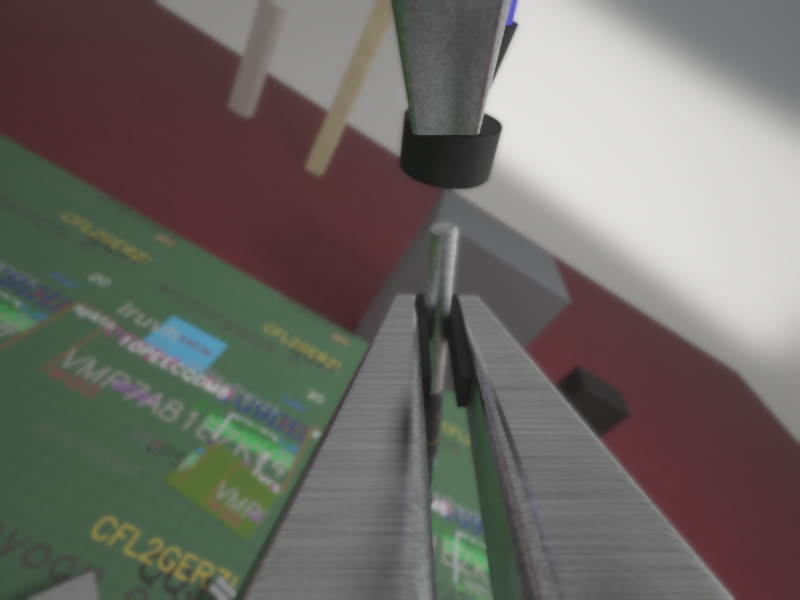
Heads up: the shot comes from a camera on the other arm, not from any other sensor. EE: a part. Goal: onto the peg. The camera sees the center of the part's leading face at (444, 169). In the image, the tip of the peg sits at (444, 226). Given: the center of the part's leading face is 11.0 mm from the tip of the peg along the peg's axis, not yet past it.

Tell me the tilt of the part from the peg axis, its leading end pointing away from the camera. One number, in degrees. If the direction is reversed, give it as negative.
4
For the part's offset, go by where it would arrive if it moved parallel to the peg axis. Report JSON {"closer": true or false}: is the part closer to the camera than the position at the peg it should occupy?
{"closer": false}
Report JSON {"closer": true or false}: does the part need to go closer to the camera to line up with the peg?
{"closer": true}
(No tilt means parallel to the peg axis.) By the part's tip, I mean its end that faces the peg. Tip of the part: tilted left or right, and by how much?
Left by 6°
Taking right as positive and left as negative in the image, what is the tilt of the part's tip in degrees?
-6°
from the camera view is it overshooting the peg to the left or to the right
to the left
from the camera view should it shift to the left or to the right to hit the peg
to the right
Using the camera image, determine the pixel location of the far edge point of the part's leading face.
(446, 151)
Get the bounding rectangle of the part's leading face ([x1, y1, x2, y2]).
[399, 150, 489, 190]
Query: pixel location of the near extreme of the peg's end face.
(444, 231)
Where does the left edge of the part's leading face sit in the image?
(399, 162)
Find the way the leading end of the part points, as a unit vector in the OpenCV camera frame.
[-0.10, 0.74, 0.67]
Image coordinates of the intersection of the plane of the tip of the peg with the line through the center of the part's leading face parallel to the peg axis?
(440, 223)
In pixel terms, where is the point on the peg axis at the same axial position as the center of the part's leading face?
(448, 171)
